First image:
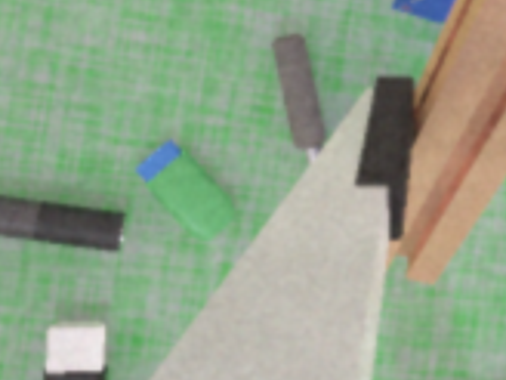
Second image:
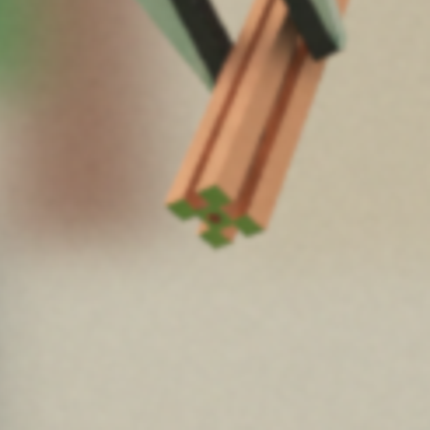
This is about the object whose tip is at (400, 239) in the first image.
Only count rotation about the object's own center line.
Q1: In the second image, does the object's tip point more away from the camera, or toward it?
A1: Toward
